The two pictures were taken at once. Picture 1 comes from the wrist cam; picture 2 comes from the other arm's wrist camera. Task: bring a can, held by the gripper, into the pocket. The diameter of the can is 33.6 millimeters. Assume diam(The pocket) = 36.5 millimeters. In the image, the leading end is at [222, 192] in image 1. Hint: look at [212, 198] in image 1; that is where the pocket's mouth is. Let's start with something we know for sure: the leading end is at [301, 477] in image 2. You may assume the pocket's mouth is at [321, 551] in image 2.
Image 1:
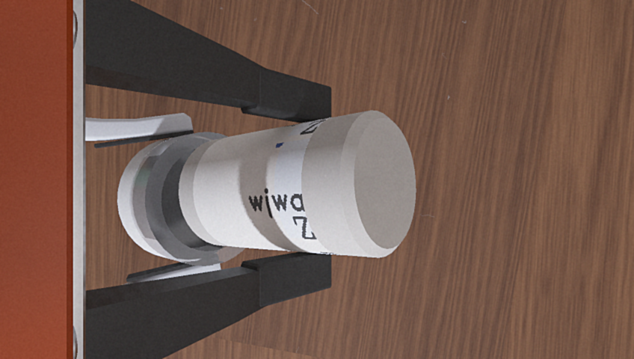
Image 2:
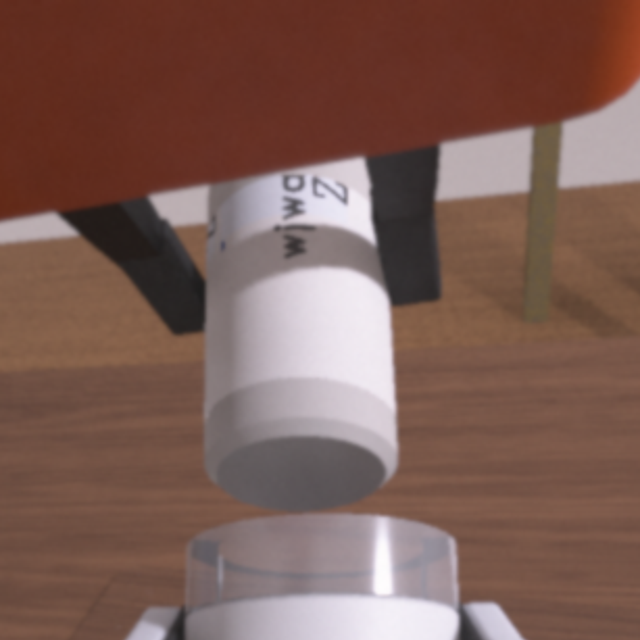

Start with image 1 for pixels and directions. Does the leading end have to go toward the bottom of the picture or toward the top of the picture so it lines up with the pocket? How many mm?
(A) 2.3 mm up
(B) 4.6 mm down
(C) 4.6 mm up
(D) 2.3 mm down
D

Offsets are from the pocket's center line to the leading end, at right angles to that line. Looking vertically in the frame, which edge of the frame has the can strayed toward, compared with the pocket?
The top edge

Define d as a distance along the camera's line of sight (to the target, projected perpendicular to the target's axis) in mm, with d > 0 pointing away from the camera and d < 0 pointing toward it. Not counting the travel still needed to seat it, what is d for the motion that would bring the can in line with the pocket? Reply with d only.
4.1

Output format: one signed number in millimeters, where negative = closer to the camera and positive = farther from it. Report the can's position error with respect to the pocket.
-4.1

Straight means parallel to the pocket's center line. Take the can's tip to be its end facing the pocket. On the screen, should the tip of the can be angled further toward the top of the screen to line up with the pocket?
Yes

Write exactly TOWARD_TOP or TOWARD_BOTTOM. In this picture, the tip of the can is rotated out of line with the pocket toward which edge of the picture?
TOWARD_BOTTOM

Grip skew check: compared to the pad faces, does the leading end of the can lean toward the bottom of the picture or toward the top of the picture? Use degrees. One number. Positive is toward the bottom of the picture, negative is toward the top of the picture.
2.4

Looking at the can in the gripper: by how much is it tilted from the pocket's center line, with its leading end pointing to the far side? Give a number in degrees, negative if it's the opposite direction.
-6.1

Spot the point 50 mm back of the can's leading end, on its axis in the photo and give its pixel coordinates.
[354, 185]

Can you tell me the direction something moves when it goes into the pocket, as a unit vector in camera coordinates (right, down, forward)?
[-0.72, 0.00, 0.69]

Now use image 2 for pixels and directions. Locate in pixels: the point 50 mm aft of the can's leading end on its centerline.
[296, 237]

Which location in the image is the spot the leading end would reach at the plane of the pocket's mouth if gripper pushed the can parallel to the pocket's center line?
[302, 547]

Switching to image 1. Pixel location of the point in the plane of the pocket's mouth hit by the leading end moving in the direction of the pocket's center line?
[202, 192]

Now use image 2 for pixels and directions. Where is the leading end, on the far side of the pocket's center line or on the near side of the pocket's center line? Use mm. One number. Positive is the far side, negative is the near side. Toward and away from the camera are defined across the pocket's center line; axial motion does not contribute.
-3.3

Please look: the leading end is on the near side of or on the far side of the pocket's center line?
Near side
